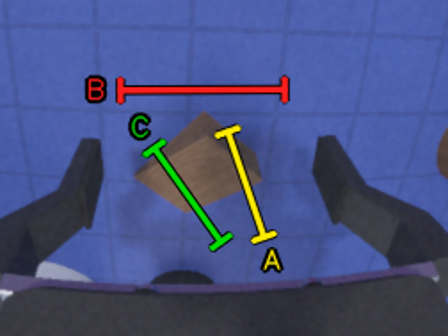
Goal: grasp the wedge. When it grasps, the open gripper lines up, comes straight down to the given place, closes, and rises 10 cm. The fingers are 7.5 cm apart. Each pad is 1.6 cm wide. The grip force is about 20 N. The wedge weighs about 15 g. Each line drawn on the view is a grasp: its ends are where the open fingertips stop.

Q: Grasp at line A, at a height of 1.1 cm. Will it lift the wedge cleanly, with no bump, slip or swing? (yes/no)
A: no
